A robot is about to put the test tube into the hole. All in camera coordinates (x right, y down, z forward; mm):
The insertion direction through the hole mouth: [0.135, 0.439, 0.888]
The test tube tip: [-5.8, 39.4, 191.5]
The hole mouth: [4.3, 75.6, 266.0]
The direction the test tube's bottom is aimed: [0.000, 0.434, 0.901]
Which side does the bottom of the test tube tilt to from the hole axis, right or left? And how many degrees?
Left, 8 degrees
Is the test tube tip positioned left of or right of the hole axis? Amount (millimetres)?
Right, 1.2 mm
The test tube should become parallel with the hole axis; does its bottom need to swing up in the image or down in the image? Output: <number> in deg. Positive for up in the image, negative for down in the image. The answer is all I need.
-1
